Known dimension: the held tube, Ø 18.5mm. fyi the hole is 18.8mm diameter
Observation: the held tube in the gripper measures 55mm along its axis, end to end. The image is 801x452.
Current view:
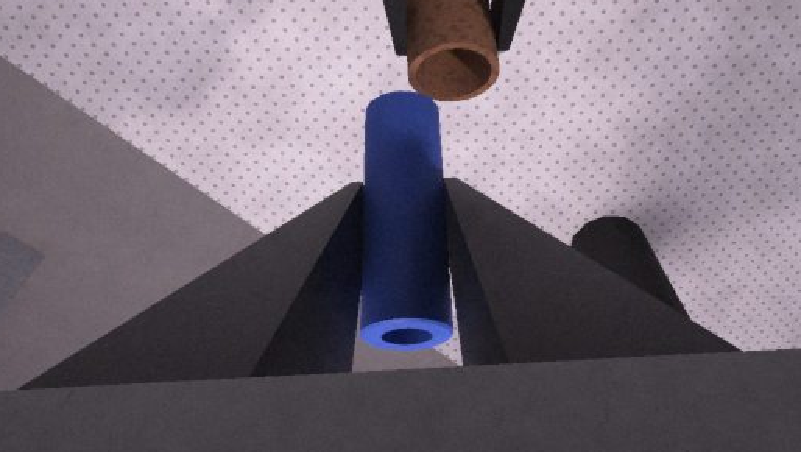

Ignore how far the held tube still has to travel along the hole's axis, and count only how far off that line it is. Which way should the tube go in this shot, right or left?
It should go right.
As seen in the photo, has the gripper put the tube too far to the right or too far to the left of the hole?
It has put it too far to the left.
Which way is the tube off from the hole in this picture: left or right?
left
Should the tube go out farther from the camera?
No
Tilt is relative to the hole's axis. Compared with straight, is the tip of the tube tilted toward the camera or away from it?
The tip is tilted 2° away from the camera.
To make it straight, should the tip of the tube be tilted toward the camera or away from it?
The tip should be tilted 2° toward the camera.
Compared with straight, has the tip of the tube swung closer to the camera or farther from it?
farther
